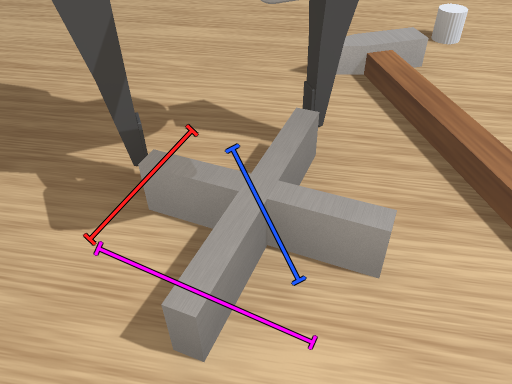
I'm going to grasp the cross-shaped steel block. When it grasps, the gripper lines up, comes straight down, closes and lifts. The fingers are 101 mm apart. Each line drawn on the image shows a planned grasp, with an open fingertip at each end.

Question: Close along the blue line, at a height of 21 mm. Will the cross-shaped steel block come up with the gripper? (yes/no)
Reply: yes
